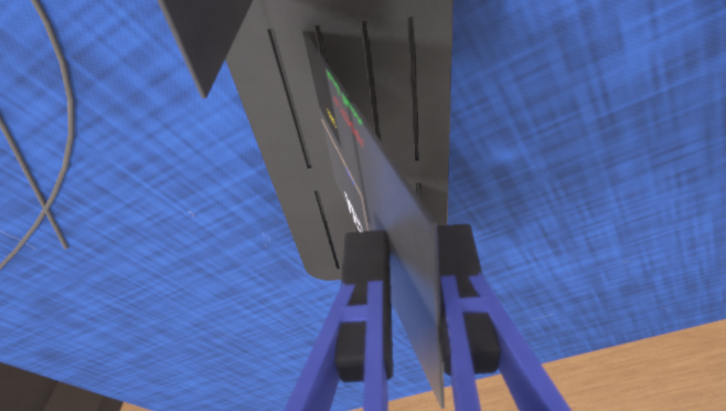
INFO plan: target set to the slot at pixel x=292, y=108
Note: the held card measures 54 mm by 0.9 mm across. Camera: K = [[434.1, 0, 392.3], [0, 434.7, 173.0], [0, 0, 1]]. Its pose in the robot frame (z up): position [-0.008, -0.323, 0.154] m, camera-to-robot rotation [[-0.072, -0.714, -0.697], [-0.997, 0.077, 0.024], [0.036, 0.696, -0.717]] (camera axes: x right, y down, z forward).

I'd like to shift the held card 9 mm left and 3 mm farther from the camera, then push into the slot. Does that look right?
Not yet. Swing the held card's tail end 16.1° left and 13.1° farther from the camera, pivoting on its leading end. Then make that move, and push it straight in.
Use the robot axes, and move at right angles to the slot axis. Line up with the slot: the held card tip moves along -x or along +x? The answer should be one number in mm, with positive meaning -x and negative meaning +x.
-1
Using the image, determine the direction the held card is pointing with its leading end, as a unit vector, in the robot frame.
[-0.11, 0.33, -0.94]
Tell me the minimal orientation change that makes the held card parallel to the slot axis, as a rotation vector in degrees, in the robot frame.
[-20, -6, 0]
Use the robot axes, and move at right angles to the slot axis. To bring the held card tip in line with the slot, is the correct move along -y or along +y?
+y
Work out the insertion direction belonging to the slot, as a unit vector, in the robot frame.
[0.00, 0.00, -1.00]
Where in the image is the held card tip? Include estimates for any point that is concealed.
[321, 114]
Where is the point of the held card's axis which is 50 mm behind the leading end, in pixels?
[371, 209]
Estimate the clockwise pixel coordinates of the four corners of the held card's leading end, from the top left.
[302, 36], [305, 35], [336, 176], [334, 176]
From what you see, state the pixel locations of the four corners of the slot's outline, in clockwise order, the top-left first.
[269, 33], [273, 33], [311, 166], [307, 167]
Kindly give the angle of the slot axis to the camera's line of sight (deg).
37.0°
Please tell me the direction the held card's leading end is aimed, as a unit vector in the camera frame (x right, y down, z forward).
[-0.36, -0.55, 0.76]
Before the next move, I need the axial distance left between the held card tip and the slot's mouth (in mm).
3 mm
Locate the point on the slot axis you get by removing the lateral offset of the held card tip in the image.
[291, 114]
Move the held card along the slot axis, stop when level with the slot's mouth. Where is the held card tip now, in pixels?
[322, 108]
